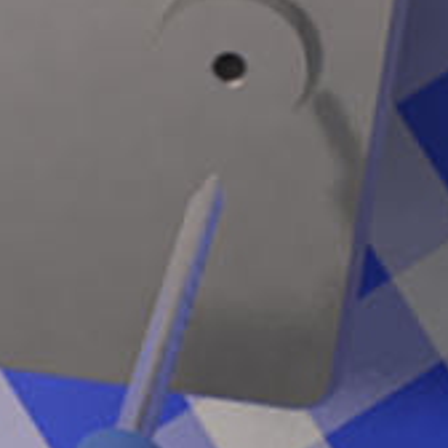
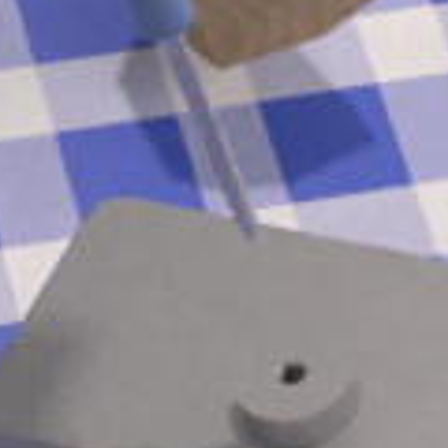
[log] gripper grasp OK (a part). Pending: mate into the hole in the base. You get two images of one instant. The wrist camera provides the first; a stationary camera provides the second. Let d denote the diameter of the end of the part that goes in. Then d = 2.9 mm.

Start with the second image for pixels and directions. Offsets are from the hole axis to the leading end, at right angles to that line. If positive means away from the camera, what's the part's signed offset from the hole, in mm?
-0.8 mm
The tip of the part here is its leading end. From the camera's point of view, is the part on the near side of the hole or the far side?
The near side.
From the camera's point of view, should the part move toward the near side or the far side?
Toward the far side.
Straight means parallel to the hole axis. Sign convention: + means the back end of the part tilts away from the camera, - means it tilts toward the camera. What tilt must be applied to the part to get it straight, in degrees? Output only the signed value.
-11
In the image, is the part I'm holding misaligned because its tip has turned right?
Yes
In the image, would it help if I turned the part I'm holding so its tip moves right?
No
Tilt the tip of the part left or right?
Left
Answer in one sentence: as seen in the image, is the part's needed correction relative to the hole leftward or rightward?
Its needed correction is leftward.
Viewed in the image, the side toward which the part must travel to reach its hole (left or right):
Left
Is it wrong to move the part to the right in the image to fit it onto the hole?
Yes
